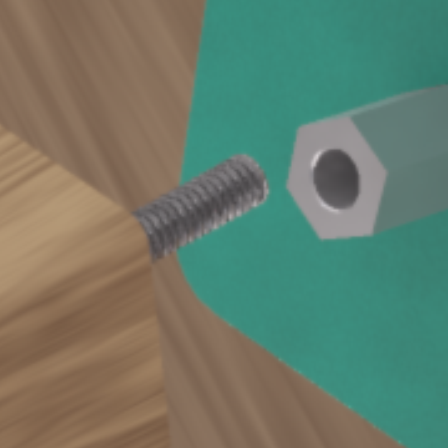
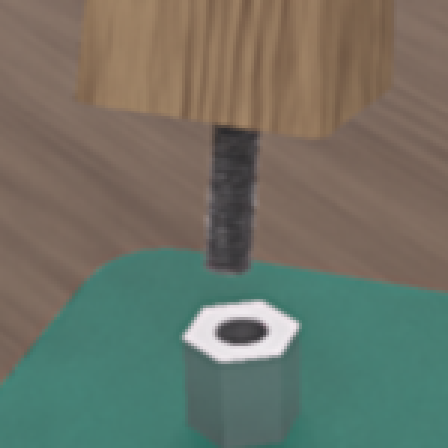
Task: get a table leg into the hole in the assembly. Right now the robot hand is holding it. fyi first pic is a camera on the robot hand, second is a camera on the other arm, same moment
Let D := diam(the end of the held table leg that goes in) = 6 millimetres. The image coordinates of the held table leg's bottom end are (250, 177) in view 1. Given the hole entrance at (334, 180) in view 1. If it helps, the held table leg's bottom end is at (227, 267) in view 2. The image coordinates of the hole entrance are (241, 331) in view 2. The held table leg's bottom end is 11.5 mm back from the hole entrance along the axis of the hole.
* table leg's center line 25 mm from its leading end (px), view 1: (44, 291)
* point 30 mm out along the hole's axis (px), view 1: (95, 259)
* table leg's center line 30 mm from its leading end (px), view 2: (242, 27)
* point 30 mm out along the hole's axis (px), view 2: (234, 119)
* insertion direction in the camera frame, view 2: [-0.02, 0.85, 0.53]
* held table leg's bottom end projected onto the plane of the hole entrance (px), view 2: (230, 346)
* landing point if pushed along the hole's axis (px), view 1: (342, 148)
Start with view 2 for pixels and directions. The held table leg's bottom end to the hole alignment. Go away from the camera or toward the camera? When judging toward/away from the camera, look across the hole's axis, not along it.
away
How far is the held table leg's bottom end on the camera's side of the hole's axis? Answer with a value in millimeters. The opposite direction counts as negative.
3.5
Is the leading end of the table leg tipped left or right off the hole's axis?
left
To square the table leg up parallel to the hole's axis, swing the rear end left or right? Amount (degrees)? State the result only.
left, 5 degrees
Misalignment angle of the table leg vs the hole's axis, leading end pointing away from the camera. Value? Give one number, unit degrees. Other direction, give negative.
-12
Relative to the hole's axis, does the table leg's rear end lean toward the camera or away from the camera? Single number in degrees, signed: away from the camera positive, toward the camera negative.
12
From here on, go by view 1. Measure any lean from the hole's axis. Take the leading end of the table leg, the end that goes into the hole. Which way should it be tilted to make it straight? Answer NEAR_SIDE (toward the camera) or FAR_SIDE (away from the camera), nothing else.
FAR_SIDE
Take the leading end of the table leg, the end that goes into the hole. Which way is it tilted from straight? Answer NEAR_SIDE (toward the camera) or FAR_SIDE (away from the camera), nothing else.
NEAR_SIDE
